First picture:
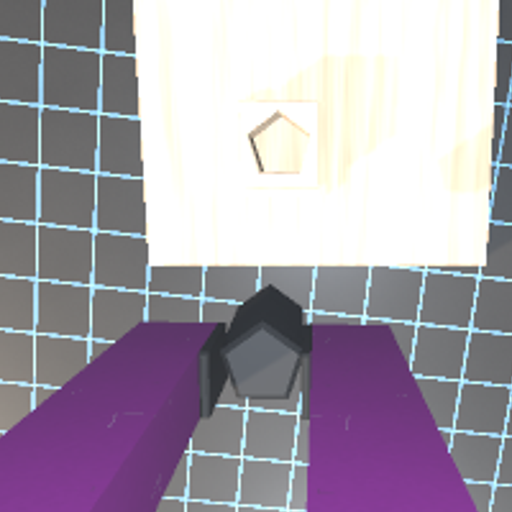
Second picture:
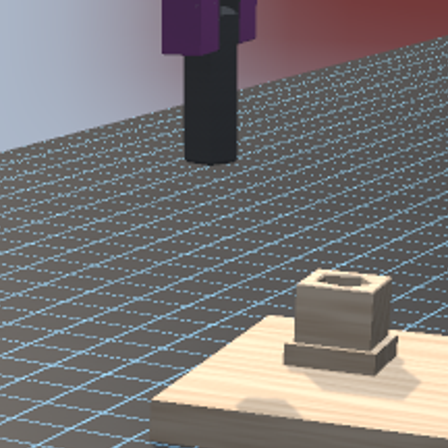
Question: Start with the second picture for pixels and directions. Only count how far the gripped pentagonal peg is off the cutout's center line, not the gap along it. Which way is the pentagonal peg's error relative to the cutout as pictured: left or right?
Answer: Left
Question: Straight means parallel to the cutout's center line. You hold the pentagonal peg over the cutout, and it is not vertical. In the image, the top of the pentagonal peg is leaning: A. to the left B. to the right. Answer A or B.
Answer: A
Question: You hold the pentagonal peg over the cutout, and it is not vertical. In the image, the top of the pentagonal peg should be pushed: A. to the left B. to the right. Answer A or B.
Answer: B
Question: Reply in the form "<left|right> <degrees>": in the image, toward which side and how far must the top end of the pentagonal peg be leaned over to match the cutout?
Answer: right 2
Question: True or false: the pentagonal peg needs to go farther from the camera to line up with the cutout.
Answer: False
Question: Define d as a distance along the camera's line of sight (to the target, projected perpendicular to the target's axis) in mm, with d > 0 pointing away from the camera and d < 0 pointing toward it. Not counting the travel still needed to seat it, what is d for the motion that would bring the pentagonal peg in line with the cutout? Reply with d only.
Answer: -11.8
